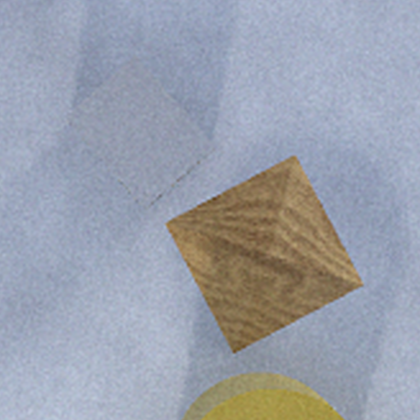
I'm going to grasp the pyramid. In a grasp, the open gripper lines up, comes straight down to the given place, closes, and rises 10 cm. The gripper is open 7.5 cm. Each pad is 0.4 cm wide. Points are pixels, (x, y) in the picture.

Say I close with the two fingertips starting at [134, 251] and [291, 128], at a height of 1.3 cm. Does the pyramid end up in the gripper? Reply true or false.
false
